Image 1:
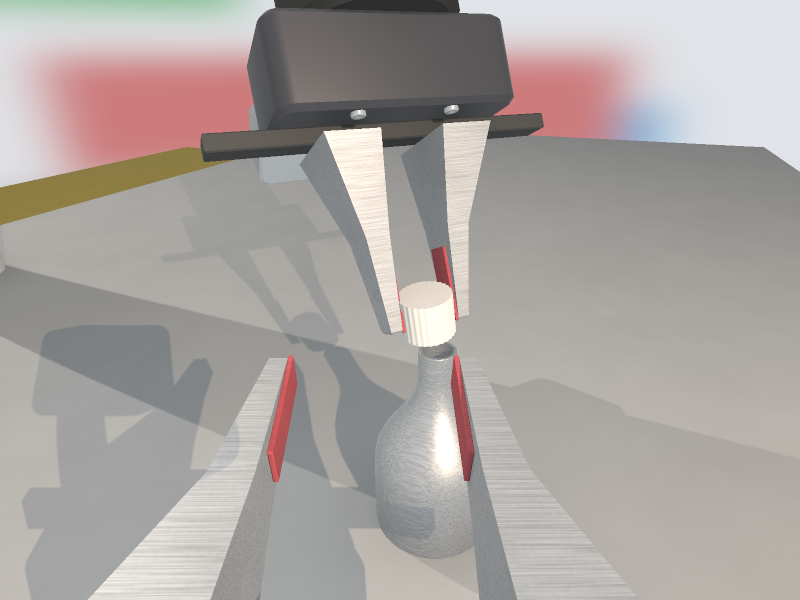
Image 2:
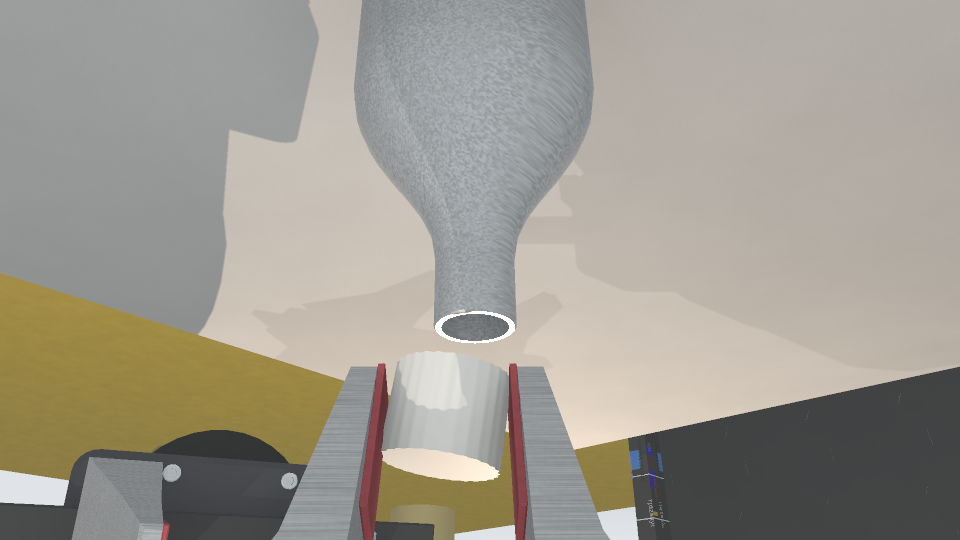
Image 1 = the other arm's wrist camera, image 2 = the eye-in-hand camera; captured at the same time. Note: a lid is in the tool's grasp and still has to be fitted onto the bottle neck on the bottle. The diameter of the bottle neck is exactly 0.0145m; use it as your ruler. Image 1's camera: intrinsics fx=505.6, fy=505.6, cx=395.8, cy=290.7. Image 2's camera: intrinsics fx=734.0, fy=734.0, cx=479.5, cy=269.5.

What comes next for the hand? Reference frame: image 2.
Tilt the lid's rear end 9° right, pivoting on its leading end. Shift the lid 3.6 mm right. Then guide it straight on.

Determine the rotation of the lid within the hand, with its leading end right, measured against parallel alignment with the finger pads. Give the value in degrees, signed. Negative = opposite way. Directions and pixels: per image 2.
9
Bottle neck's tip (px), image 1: (437, 349)
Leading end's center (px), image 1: (429, 331)
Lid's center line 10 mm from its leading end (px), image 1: (426, 307)
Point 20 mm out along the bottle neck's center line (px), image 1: (439, 301)
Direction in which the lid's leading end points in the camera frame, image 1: [0.14, 0.87, 0.48]
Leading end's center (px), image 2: (454, 373)
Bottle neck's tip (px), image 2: (475, 327)
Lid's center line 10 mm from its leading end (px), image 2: (444, 431)
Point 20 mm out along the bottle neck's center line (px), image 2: (475, 441)
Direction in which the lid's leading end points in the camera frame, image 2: [0.14, -0.87, 0.46]
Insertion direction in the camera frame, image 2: [-0.01, -0.88, 0.47]
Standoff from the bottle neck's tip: 8.6 mm
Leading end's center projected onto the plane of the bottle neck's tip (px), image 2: (454, 326)
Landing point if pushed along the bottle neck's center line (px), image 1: (428, 351)

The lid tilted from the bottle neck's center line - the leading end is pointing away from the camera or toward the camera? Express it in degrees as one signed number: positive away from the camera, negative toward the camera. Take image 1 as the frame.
5

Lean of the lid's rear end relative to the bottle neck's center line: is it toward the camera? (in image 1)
Yes
